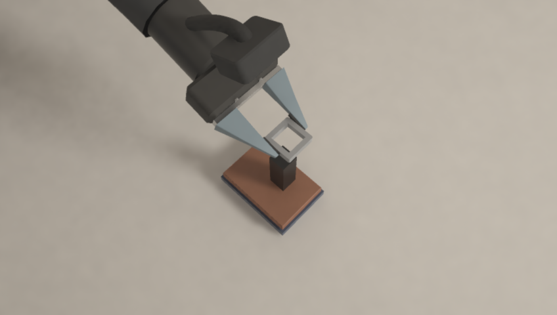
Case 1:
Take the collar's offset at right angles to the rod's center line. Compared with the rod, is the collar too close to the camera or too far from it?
Too close
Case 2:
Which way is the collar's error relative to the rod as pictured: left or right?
Right
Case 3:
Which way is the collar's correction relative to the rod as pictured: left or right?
Left
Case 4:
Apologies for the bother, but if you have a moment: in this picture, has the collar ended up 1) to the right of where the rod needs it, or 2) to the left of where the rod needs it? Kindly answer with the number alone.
1
